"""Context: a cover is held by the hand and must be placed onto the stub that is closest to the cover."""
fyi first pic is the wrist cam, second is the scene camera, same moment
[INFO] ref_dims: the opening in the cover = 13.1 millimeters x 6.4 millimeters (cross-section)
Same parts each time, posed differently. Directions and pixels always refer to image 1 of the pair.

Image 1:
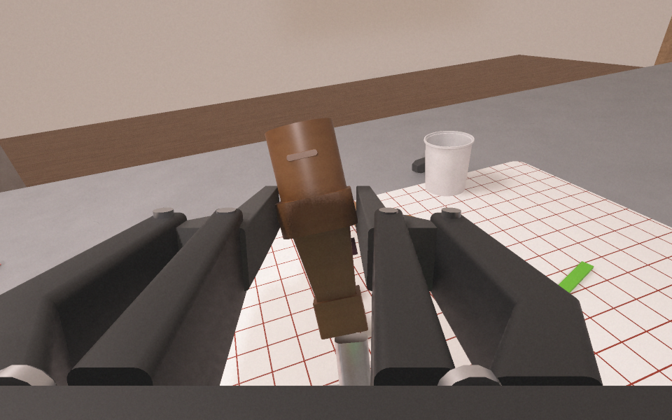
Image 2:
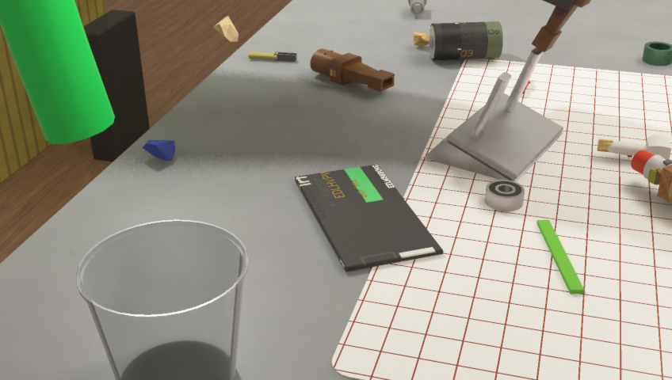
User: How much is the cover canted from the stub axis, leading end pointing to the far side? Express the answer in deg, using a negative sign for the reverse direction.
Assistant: -5
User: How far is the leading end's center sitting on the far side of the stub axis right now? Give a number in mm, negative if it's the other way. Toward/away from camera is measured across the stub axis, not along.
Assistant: 0.7
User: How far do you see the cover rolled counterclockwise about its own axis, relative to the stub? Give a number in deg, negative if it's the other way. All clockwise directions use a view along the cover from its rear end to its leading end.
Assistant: 0
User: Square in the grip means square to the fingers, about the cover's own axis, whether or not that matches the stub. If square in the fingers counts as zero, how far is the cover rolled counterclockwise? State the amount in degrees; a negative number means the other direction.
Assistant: -1
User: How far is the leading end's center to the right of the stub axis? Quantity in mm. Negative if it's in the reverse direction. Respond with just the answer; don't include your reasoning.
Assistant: -2.1
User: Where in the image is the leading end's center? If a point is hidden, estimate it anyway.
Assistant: [344, 328]
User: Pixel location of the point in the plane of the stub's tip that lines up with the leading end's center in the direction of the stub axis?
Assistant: [345, 337]

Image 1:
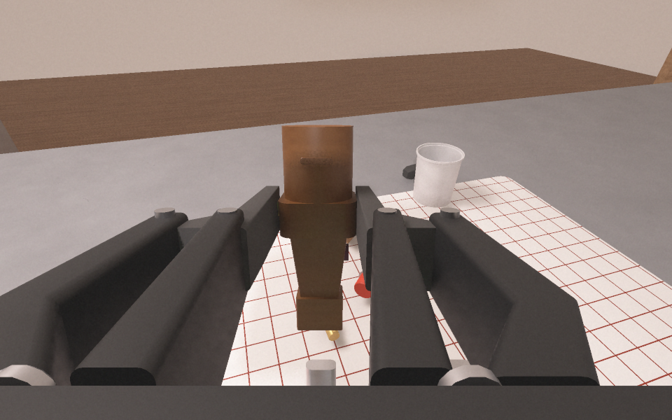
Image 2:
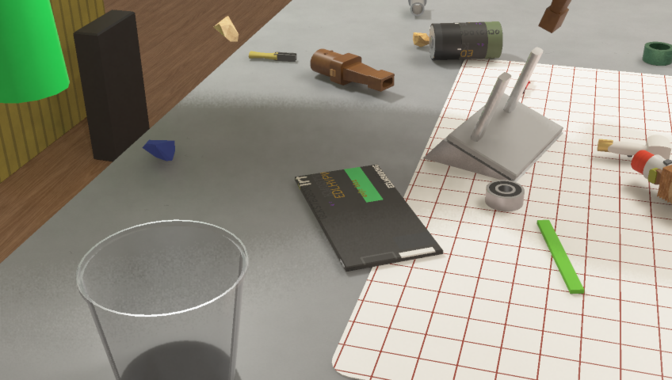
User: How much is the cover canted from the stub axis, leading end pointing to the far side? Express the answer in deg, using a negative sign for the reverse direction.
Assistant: 0
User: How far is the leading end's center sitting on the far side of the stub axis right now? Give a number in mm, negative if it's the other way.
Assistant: 0.0
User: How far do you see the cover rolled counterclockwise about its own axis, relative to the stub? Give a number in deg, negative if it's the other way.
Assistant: 0
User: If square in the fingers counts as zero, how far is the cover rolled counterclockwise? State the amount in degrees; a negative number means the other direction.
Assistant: 0
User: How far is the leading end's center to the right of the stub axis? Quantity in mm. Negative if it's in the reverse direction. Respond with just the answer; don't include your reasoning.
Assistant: 0.0
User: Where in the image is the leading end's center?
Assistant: [320, 322]
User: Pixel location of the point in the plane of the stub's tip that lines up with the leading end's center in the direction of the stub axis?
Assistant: [321, 364]
